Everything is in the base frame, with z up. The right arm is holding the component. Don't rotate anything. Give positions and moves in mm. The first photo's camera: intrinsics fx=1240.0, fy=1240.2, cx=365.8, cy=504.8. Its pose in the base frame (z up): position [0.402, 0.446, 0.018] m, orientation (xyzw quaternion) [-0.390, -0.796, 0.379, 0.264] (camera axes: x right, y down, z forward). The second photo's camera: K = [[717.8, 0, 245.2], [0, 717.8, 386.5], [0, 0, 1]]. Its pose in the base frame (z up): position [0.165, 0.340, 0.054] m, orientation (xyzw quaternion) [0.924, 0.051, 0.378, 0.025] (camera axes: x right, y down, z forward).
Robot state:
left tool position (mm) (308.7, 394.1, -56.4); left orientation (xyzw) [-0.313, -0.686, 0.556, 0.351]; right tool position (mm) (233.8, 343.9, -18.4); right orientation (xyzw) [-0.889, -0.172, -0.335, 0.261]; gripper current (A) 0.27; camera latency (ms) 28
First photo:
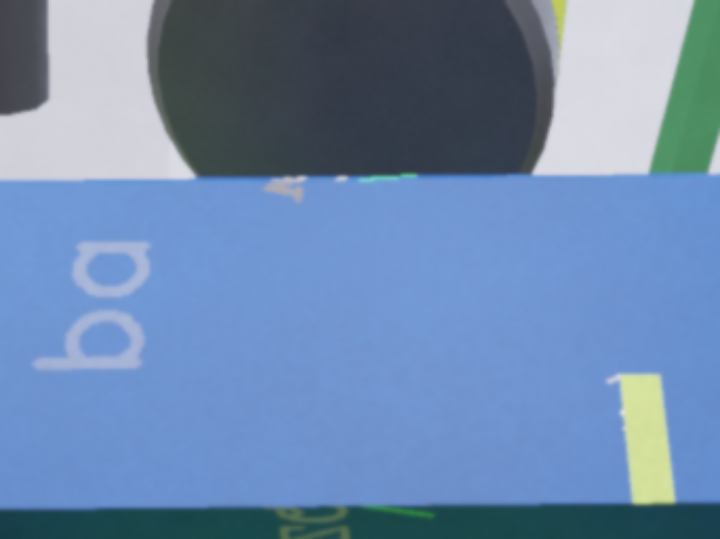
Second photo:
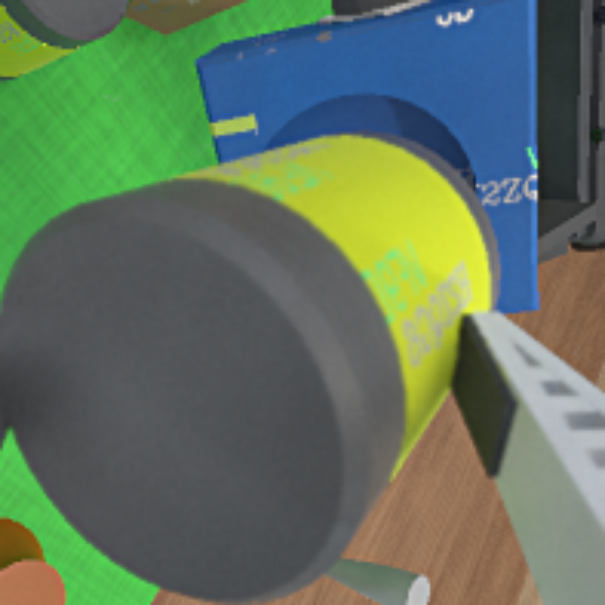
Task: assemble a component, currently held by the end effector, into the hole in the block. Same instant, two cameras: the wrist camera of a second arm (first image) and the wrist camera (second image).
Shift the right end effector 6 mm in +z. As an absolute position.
(233.8, 343.9, -12.4)
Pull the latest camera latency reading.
28 ms
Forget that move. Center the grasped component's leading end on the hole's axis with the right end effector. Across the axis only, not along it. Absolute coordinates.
(233.5, 341.7, -21.1)
